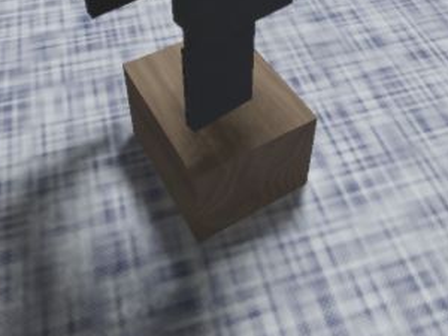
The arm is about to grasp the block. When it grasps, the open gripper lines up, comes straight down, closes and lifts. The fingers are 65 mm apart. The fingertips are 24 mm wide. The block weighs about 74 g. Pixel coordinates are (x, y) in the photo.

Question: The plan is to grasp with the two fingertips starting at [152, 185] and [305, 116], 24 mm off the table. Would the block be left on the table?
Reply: No.
